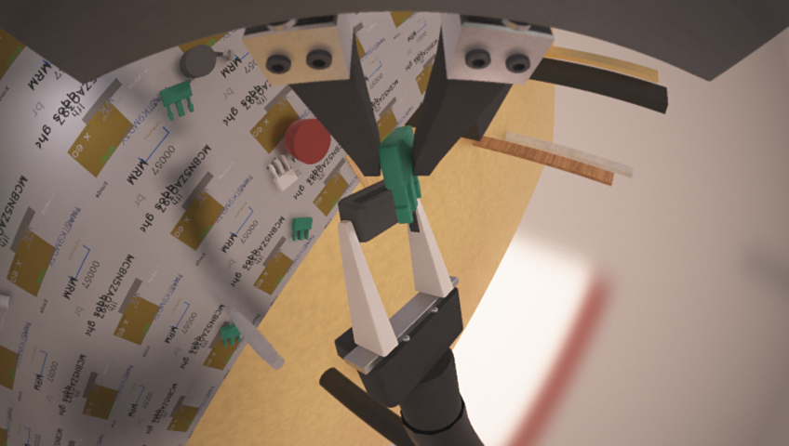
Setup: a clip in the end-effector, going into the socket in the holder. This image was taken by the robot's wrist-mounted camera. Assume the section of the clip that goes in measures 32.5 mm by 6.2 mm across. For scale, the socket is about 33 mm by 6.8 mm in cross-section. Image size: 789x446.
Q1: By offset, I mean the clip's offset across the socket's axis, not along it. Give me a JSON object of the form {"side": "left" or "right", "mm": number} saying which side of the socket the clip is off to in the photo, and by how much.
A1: {"side": "right", "mm": 18}

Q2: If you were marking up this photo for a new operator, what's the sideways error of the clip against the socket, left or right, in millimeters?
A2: Right, 18 mm

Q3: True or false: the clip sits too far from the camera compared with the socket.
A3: False

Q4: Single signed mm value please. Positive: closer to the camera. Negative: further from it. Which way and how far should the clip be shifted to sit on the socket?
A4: -29

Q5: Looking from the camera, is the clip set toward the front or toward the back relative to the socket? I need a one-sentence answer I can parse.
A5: It is set toward the front.

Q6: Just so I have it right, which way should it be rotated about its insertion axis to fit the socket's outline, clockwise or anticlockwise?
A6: Clockwise

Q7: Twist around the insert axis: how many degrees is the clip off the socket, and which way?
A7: 26°, counterclockwise

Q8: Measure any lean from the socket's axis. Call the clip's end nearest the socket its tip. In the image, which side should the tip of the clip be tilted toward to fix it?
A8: Left

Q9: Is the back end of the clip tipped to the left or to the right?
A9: left

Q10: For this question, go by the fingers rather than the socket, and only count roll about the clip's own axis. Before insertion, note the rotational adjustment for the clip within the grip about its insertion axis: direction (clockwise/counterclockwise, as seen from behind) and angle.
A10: Counterclockwise, 13°

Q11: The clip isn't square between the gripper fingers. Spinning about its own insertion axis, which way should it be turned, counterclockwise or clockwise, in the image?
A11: counterclockwise
